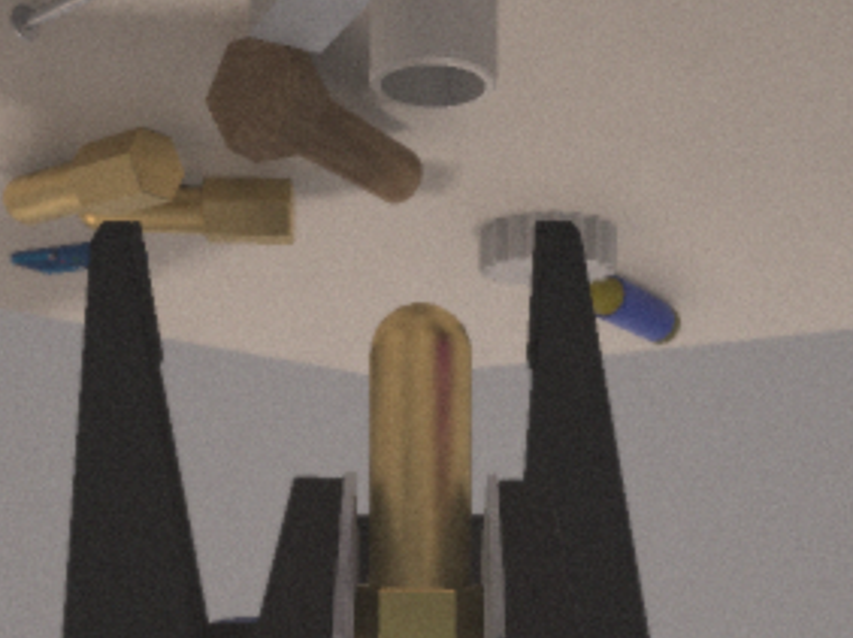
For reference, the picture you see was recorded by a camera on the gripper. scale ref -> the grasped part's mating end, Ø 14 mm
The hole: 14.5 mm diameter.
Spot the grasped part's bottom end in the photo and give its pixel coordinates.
(421, 304)
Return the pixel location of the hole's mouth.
(433, 86)
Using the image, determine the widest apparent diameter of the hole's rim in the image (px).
105 px
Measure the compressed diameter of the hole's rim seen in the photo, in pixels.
42 px
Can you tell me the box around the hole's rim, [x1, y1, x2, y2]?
[381, 64, 485, 107]
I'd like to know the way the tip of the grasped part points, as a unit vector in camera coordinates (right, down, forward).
[0.01, -1.00, -0.04]
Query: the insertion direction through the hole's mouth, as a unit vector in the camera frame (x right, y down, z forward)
[0.01, -1.00, -0.03]
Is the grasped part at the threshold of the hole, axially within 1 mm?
No
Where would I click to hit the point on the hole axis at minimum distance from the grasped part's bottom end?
(430, 308)
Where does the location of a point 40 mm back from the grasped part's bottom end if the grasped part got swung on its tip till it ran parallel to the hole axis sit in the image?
(417, 598)
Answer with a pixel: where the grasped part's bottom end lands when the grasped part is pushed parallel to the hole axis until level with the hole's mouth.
(423, 78)
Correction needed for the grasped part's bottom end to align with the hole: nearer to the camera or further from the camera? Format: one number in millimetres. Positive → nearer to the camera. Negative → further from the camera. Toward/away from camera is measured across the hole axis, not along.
-2.8
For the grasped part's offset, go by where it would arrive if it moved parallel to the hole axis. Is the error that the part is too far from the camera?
No
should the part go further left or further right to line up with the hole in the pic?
further right
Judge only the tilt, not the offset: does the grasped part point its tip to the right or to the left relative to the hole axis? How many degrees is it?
0°
